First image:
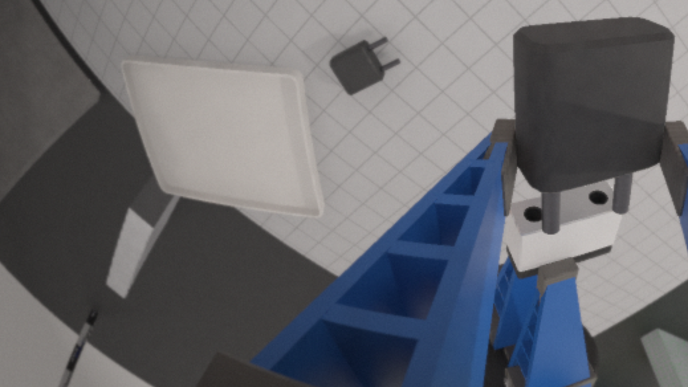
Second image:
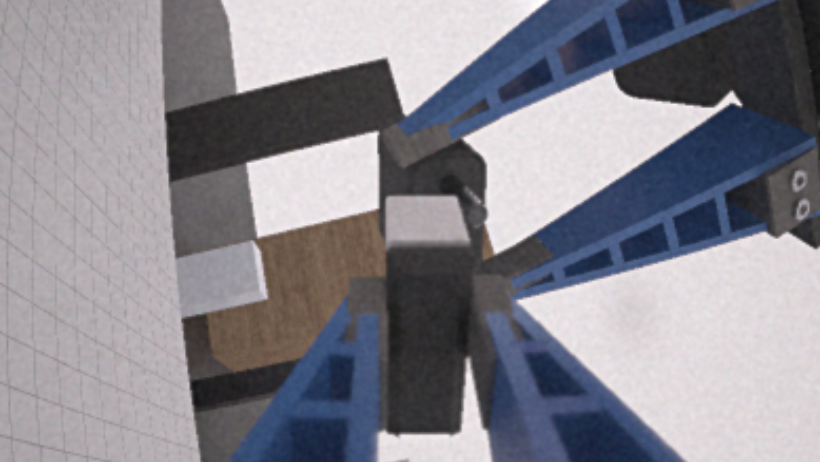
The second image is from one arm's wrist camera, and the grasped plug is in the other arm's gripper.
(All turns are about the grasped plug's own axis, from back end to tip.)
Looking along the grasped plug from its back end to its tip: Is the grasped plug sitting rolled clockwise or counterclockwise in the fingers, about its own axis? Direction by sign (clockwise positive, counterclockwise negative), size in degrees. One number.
-24
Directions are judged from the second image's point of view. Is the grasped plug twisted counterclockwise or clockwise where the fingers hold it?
Clockwise
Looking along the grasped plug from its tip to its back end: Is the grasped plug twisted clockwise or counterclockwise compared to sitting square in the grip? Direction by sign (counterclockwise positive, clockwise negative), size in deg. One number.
-24
